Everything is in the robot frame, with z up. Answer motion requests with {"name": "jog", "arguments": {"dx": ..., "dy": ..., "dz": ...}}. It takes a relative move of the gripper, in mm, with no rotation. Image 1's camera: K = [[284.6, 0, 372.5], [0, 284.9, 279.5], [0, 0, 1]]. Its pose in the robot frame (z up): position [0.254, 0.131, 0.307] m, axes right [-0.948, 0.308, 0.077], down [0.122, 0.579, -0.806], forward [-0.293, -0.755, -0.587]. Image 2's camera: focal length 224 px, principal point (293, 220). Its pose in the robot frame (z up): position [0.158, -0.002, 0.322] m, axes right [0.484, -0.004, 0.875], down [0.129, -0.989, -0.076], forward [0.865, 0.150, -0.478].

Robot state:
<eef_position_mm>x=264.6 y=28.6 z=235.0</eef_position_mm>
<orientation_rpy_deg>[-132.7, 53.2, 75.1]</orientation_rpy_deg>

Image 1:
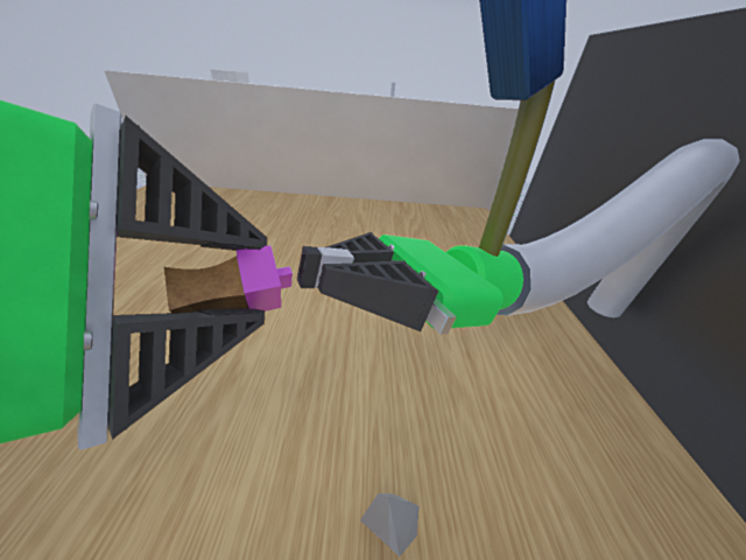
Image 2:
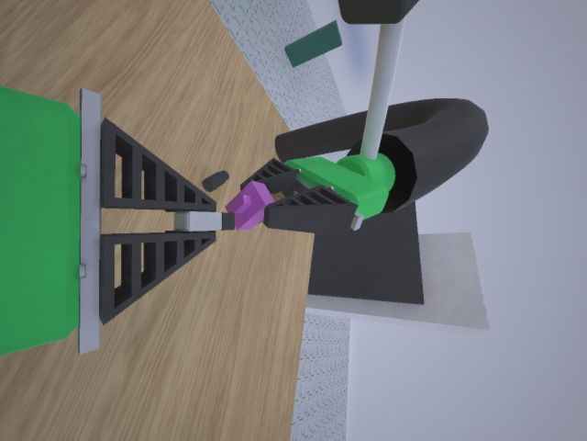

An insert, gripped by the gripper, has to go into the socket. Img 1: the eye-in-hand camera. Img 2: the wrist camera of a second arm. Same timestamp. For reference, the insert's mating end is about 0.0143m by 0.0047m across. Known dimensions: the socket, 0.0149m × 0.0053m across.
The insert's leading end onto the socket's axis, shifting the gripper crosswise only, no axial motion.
{"name": "jog", "arguments": {"dx": 1.1, "dy": -9.1, "dz": -0.7}}
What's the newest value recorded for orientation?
[-132.7, 53.2, 75.1]
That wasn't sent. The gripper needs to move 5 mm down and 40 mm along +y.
{"name": "jog", "arguments": {"dx": 0.0, "dy": 40.0, "dz": -5.0}}
